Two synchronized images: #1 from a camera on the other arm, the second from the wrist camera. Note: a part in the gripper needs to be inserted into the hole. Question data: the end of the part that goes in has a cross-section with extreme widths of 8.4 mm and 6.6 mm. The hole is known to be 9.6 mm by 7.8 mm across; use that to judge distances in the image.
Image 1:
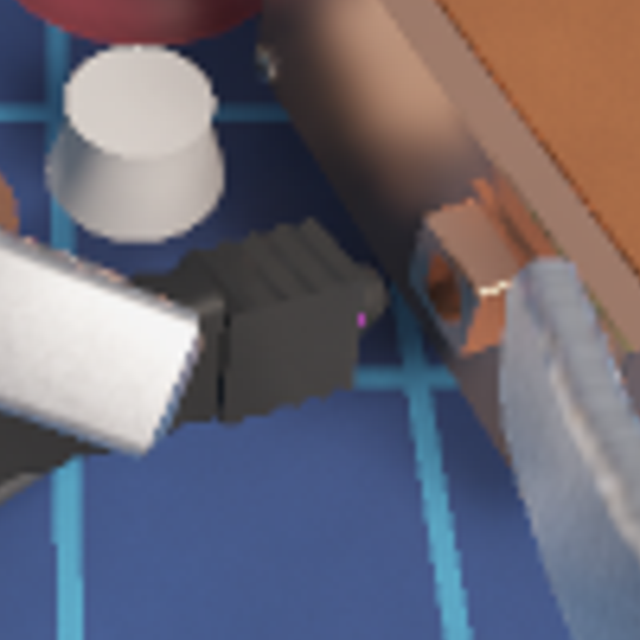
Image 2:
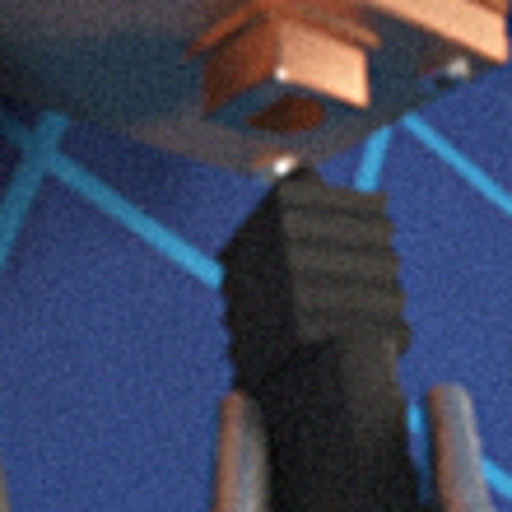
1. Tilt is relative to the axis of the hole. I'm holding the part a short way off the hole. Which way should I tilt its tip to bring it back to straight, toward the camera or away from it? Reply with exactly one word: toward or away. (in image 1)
toward
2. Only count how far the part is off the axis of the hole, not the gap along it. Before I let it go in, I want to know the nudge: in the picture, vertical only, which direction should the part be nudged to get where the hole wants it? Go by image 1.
Down
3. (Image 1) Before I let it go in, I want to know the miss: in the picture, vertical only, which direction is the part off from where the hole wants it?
Up
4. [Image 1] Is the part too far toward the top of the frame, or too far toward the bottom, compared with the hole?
Too far toward the top
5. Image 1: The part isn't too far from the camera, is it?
No, it isn't.
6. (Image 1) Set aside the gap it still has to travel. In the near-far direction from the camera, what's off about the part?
It's too near the camera.
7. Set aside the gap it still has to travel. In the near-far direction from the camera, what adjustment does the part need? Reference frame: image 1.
Move it farther from the camera.
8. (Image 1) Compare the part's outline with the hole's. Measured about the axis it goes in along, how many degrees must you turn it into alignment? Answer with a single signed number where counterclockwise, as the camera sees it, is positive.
-15 degrees
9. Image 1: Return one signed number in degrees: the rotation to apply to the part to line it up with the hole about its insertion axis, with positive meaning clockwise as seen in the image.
15
